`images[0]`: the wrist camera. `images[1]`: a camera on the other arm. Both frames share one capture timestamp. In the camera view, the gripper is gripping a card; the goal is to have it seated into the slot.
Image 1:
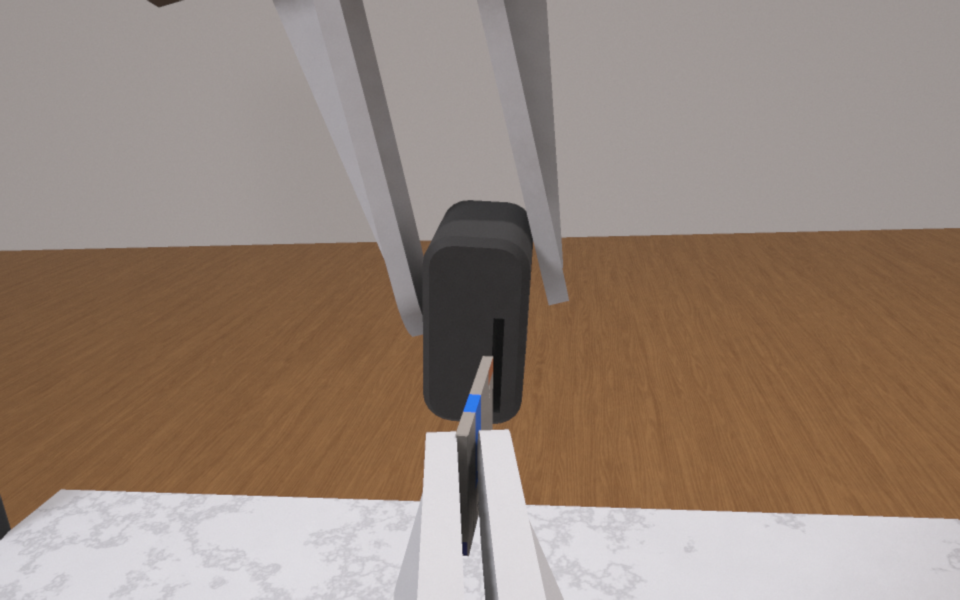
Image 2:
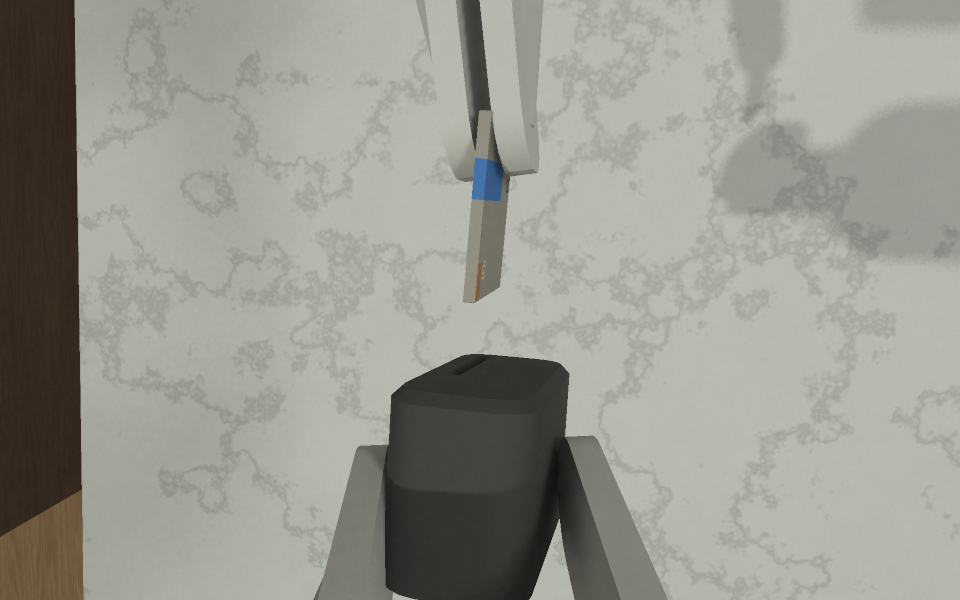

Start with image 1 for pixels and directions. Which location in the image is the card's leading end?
(487, 408)
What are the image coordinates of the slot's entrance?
(496, 367)
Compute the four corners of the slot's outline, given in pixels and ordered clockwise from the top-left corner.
(493, 318), (504, 318), (499, 413), (489, 412)
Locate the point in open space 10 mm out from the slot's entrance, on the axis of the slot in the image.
(493, 389)
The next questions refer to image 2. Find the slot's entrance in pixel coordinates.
(470, 364)
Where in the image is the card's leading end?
(482, 294)
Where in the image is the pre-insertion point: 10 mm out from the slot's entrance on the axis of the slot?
(474, 310)
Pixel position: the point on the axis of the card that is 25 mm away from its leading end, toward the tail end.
(495, 158)
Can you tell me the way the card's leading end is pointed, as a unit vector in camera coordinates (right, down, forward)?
[-0.09, 0.98, 0.15]
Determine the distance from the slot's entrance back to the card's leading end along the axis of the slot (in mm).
13 mm
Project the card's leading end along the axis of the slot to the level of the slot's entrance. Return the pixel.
(478, 362)
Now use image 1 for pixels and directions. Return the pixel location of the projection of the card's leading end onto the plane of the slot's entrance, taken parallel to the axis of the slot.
(492, 377)
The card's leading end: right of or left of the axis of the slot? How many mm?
Left, 1 mm
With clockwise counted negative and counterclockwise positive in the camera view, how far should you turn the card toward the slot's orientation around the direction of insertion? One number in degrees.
-2°
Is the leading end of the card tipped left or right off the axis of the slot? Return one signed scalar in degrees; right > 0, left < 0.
3
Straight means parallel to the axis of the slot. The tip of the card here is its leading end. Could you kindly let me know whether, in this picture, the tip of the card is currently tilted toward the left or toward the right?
The tip is tilted toward the right.
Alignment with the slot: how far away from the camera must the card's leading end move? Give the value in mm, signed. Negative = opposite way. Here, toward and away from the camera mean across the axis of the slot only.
-3
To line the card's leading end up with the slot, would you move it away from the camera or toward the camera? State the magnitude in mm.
Toward, 3 mm
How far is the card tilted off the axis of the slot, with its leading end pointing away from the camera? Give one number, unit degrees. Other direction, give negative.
4
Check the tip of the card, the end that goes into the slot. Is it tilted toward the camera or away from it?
Away from it
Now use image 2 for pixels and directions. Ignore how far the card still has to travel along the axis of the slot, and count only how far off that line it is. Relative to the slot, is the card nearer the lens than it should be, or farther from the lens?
Farther
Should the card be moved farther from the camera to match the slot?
No
